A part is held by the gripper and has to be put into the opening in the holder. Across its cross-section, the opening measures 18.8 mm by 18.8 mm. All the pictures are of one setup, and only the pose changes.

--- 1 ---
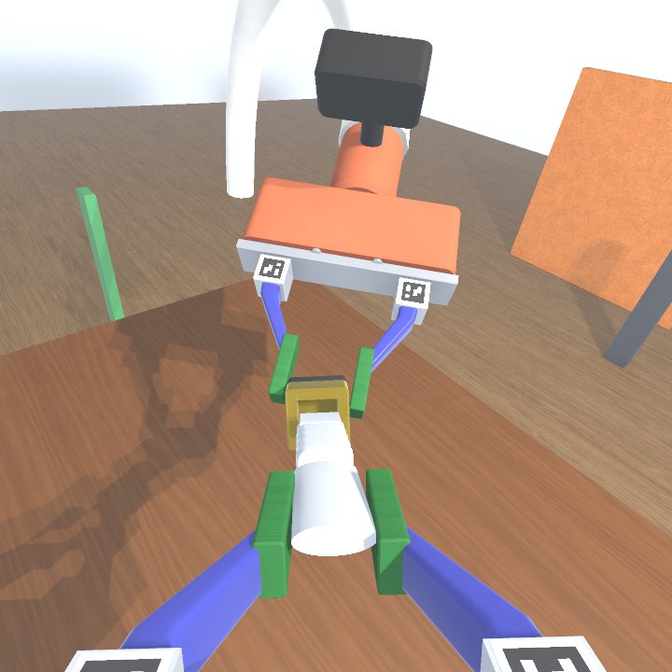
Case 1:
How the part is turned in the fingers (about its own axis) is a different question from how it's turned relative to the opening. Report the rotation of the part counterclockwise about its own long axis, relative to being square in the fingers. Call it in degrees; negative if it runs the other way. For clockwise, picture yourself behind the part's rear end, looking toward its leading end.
0

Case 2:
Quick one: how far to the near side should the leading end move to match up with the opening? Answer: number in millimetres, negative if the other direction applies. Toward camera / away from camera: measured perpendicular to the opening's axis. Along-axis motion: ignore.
0.4

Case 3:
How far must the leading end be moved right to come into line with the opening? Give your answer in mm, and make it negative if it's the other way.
-0.6

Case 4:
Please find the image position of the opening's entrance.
(318, 419)

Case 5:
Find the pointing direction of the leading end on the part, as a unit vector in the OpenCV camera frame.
[-0.08, -0.09, 0.99]

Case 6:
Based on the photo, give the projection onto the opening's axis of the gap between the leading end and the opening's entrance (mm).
13.3 mm

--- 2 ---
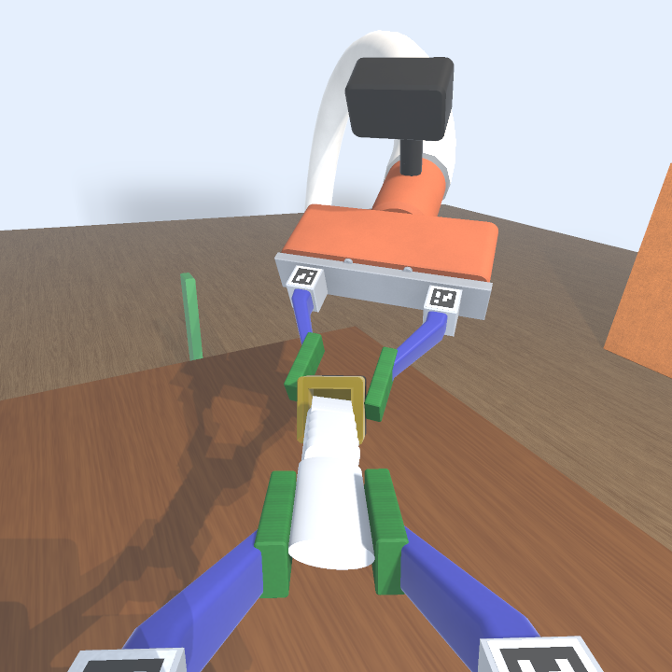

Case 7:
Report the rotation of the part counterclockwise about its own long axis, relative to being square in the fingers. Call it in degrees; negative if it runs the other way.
-9

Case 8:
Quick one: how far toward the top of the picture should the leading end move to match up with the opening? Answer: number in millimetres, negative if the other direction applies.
1.9

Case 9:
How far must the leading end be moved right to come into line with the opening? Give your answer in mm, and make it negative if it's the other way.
-0.5

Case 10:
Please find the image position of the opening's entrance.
(329, 410)

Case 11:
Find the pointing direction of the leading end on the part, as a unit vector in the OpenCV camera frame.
[-0.02, -0.21, 0.98]

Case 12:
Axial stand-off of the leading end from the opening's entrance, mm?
Unclear from nearly end-on: probably 0 to 19 mm. A side view would help.

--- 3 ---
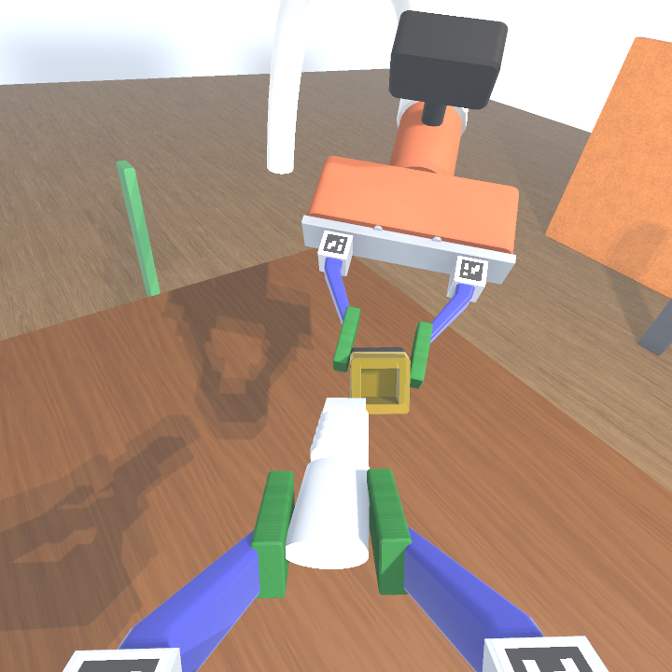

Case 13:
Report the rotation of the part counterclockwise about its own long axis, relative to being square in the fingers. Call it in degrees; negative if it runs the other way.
0

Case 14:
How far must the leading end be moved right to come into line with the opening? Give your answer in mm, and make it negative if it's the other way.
17.4

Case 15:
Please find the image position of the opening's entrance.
(380, 386)

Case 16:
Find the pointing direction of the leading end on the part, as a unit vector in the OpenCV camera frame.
[0.08, -0.21, 0.97]

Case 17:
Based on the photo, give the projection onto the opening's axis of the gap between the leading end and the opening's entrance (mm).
30.5 mm

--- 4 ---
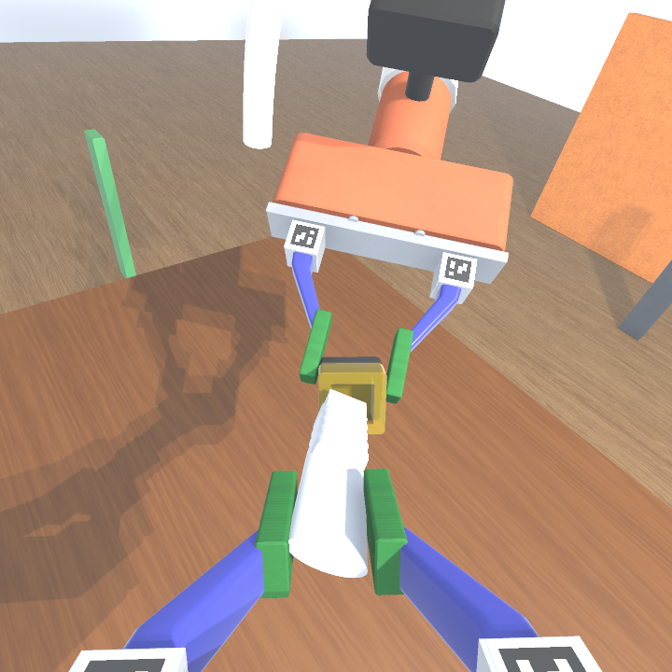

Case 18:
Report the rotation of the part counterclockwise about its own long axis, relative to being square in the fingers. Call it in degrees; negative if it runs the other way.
-23

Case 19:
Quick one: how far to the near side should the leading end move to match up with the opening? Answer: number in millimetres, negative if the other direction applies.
1.5

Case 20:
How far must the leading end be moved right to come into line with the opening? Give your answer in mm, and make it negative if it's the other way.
5.2

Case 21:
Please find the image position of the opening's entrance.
(352, 404)

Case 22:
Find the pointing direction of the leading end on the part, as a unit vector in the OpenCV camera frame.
[0.05, -0.24, 0.97]

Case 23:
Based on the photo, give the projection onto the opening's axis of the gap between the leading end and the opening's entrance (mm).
3.0 mm

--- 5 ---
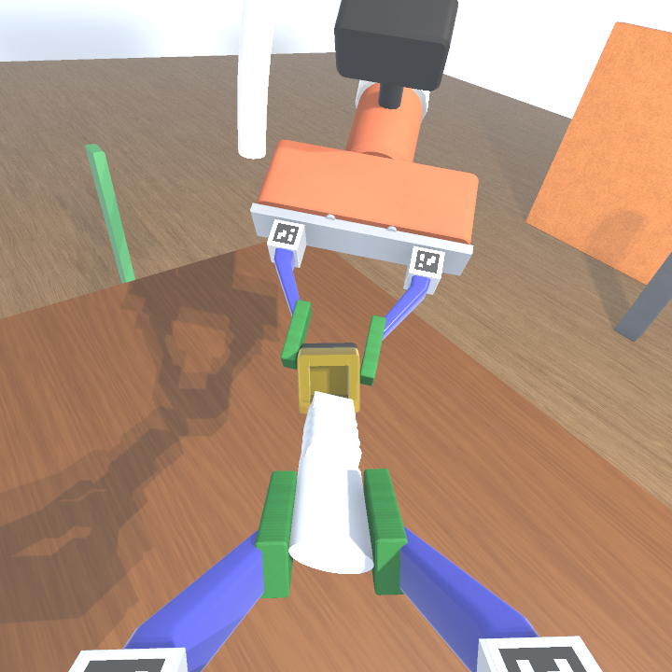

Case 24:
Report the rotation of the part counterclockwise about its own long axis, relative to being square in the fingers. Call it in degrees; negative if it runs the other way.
-15

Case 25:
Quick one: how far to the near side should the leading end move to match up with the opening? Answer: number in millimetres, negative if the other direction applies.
4.6

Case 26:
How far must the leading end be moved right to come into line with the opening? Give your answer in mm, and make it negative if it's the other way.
0.1

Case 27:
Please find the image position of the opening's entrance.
(329, 384)

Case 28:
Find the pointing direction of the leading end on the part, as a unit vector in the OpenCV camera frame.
[-0.02, -0.24, 0.97]

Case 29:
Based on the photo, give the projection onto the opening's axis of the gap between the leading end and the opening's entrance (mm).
21.1 mm

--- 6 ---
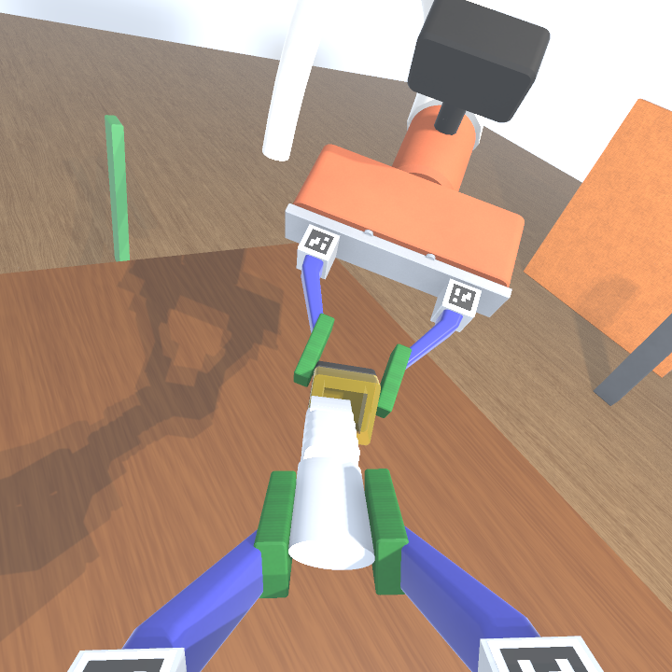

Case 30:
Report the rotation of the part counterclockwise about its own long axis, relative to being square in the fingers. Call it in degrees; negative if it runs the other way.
-9

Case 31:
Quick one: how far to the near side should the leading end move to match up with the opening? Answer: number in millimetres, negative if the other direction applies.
0.7

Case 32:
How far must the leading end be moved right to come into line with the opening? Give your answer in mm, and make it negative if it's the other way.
6.3

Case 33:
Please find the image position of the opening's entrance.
(342, 410)

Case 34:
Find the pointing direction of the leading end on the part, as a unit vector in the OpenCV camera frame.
[-0.03, -0.21, 0.98]

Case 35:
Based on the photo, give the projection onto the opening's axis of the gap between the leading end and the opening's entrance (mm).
2.3 mm

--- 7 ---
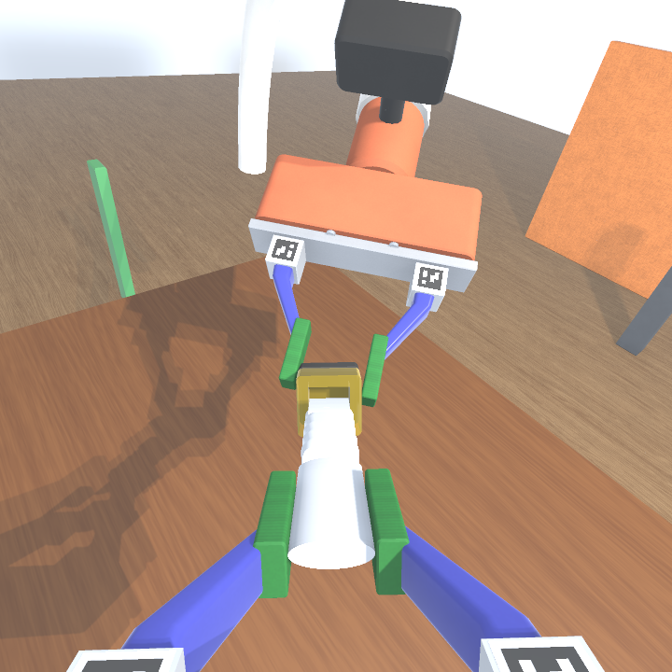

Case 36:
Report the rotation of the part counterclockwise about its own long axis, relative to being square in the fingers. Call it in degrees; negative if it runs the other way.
0

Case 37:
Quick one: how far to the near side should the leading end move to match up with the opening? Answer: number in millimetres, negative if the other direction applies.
0.0

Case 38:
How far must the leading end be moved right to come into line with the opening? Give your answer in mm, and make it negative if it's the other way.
0.0

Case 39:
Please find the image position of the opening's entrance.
(329, 406)

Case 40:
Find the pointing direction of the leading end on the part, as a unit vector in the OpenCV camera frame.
[-0.02, -0.21, 0.98]

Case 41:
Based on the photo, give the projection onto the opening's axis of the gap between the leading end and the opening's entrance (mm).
10.4 mm

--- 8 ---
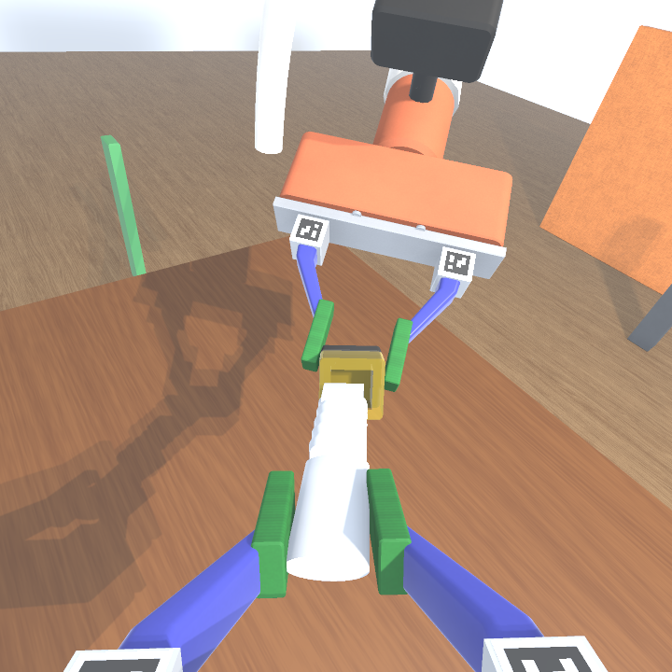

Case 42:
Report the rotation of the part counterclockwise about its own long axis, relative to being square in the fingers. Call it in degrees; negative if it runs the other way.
0

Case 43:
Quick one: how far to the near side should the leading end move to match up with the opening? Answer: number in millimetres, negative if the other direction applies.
0.0

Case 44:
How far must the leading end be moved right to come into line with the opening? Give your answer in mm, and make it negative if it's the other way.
3.5

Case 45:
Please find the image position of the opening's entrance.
(351, 389)

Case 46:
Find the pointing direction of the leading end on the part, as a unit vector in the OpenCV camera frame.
[0.07, -0.34, 0.94]

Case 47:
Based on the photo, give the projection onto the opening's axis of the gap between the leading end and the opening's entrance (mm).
11.3 mm
